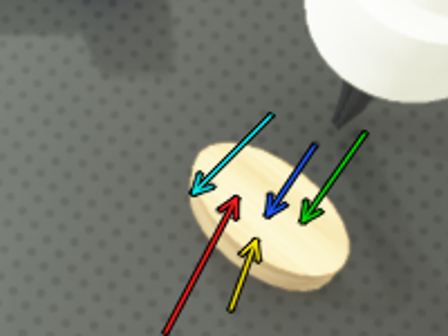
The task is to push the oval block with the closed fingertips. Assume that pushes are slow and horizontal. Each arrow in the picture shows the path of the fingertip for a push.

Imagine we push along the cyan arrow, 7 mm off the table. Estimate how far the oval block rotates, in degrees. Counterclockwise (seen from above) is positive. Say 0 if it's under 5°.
30
